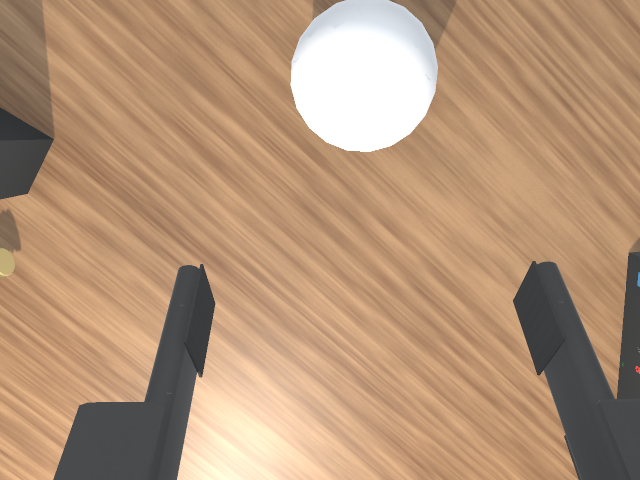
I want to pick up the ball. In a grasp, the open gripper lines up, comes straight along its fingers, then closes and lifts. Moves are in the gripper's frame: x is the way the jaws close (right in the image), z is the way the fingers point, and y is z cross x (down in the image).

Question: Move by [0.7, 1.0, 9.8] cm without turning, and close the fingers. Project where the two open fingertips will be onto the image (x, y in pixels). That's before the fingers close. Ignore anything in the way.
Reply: [269, 106] and [462, 104]

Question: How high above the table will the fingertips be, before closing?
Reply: 5.0 cm

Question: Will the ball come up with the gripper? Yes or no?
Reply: No

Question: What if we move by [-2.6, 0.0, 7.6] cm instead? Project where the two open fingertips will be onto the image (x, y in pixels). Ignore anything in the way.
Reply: [171, 116] and [388, 113]
